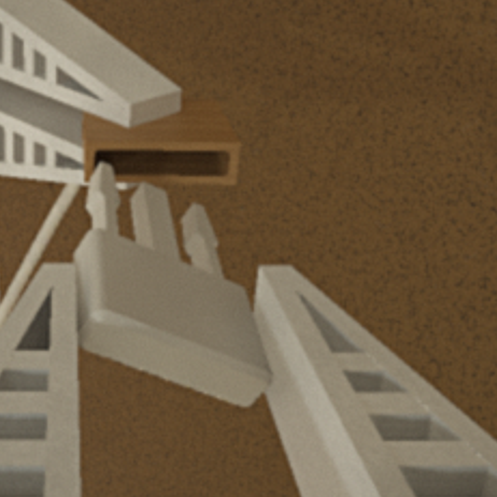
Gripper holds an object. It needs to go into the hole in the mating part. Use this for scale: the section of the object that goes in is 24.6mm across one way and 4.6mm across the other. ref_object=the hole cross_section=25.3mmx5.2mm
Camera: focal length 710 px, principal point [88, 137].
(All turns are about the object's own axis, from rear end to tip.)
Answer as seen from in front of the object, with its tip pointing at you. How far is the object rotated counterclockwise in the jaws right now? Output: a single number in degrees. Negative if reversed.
26

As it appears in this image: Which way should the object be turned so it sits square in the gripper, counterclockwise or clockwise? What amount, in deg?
counterclockwise, 26 degrees

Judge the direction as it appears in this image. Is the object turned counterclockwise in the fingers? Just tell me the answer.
no

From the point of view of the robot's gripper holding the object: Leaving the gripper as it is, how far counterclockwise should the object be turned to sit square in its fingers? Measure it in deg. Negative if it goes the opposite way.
26
